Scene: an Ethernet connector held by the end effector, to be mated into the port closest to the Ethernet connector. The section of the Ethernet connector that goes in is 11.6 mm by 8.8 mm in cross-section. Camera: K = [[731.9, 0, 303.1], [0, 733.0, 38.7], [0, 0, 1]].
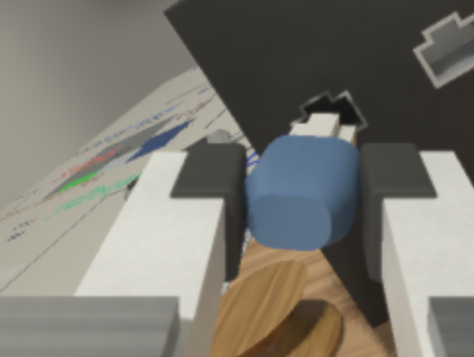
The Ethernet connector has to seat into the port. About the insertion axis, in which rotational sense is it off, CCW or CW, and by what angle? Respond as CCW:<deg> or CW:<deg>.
CW:31.9
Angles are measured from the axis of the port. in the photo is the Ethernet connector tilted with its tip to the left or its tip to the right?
right
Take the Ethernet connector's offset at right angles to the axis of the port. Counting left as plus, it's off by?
0.6 mm
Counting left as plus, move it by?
-0.6 mm
